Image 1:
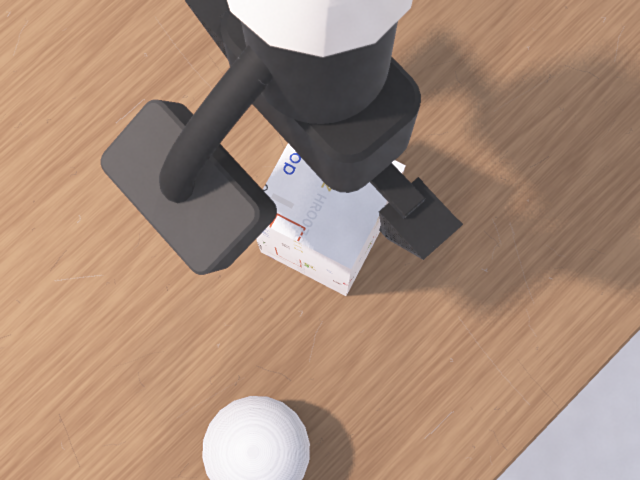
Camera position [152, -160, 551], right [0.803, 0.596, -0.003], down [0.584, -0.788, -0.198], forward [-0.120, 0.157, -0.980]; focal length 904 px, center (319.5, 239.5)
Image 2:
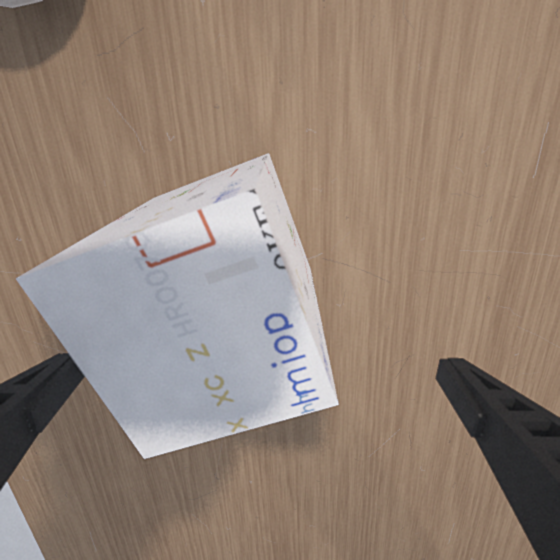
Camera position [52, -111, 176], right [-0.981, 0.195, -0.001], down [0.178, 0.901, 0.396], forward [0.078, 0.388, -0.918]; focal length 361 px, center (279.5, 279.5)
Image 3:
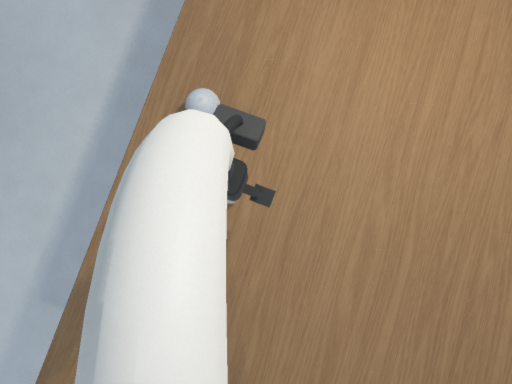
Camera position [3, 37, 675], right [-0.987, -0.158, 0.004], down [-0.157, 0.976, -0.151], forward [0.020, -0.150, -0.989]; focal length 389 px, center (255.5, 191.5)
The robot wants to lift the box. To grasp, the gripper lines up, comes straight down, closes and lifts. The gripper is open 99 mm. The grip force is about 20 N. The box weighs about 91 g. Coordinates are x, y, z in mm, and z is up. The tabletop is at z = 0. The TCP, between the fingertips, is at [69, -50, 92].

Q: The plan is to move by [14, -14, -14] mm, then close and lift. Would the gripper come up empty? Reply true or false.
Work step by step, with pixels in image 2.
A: Open fingertips: [46, 305] and [370, 309]
Their height above the table: 78 mm
Way in: clear.
The fingers overlap it by 21 mm from their tips.
Width at the pads: 65 mm
Once gripped, the pads press on it about 20° from head-on.
Weight: about 91 g
Center of mass: [220, 272], 2 mm horizontally from the middle of where it's gripped
The pads can hold that.
Answer: false

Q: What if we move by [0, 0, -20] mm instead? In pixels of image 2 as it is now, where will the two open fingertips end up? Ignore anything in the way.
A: [115, 327] and [412, 330]

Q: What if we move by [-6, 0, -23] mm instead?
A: [136, 319] and [427, 322]
